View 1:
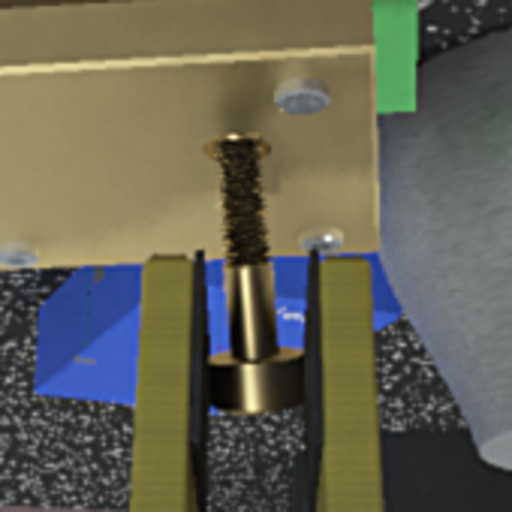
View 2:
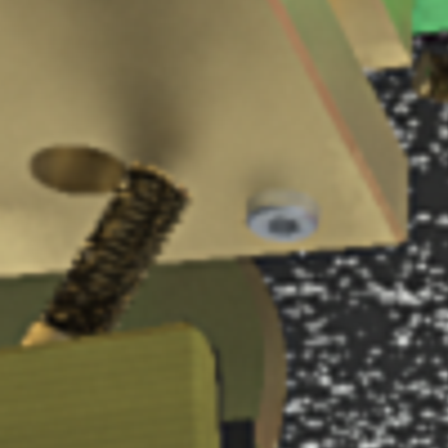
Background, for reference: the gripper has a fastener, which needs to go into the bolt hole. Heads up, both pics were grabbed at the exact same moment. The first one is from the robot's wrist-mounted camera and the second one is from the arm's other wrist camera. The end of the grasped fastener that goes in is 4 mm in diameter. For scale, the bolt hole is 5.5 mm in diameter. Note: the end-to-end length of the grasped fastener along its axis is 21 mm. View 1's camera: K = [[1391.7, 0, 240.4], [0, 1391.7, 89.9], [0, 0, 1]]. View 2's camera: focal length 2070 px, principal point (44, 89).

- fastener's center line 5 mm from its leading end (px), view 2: (114, 260)
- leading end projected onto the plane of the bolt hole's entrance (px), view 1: (237, 123)
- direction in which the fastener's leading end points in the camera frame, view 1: [-0.08, -1.00, 0.02]
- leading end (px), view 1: (237, 135)
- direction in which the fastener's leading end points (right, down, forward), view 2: [0.51, -0.82, 0.27]
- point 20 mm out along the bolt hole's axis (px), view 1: (239, 392)
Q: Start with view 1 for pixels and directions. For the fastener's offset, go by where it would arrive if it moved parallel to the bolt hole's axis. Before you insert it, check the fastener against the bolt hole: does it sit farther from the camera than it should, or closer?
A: Closer
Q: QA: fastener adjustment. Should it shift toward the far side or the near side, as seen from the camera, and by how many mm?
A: Far side, 5 mm
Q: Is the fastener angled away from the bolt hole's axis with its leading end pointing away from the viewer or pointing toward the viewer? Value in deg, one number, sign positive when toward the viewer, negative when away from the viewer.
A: 27
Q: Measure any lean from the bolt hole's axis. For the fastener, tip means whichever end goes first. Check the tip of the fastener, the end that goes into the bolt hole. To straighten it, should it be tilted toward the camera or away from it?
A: Away from it
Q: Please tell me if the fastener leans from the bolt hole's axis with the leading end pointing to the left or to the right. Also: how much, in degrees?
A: left, 4 degrees
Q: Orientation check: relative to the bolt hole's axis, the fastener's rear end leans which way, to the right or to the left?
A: right
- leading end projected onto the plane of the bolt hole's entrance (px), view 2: (163, 166)
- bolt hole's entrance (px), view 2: (78, 170)
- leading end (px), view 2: (161, 182)
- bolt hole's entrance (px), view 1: (237, 150)
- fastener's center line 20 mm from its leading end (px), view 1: (258, 391)
